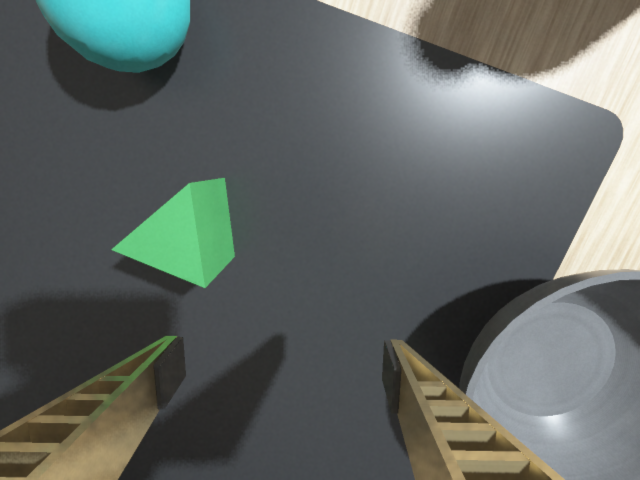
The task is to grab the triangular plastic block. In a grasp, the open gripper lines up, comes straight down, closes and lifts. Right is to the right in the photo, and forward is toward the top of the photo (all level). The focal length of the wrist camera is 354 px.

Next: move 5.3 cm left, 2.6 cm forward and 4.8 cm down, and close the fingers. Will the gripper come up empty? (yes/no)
no

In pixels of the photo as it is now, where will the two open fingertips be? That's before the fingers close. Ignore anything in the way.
(93, 233) and (232, 235)

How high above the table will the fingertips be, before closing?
2.5 cm

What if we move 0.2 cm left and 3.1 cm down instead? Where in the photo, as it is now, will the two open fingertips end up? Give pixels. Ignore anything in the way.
(210, 310) and (361, 313)

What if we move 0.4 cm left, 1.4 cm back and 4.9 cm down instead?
(222, 324) and (353, 326)

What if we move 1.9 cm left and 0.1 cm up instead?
(116, 356) and (314, 360)

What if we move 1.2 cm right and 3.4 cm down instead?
(250, 308) and (399, 310)
